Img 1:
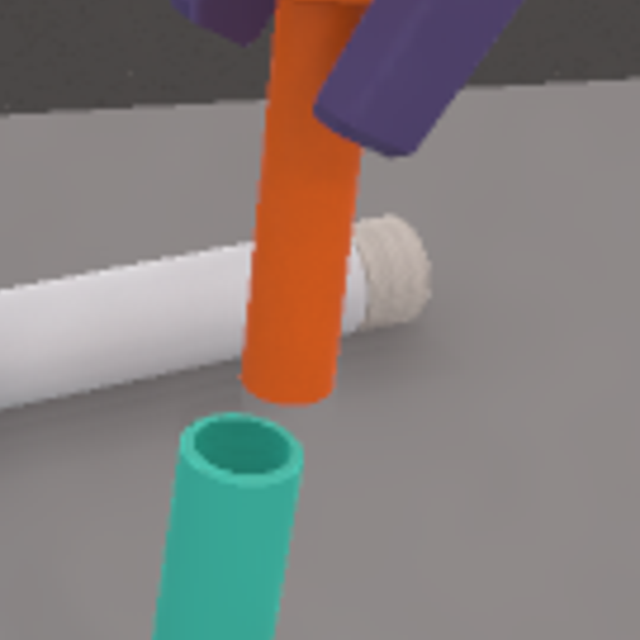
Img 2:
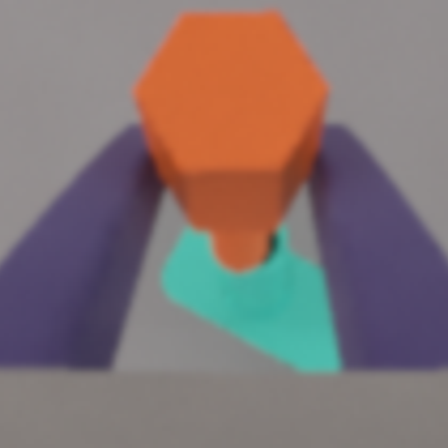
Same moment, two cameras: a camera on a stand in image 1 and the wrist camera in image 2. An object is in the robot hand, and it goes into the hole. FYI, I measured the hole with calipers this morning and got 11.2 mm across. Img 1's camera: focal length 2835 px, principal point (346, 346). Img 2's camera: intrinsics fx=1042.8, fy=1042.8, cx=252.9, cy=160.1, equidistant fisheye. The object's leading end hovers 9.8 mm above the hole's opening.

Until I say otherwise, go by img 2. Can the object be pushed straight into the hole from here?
Not yet. Tilt the object's back end 2° toward the bottom of the picture, pivoting on its bottom. Shift the object 2.3 mm to the right and 3.0 mm toward the top of the picture. Then guide it straight in.
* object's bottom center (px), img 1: (287, 379)
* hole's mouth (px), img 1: (242, 446)
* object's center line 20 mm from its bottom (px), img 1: (304, 224)
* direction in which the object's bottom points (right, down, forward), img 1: [-0.10, 0.84, 0.53]
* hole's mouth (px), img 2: (252, 239)
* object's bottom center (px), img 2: (239, 245)
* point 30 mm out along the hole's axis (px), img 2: (249, 206)
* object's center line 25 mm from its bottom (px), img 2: (237, 211)
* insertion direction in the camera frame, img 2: [0.02, 0.26, 0.96]
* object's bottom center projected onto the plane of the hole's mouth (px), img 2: (241, 254)
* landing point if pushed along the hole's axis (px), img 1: (275, 451)
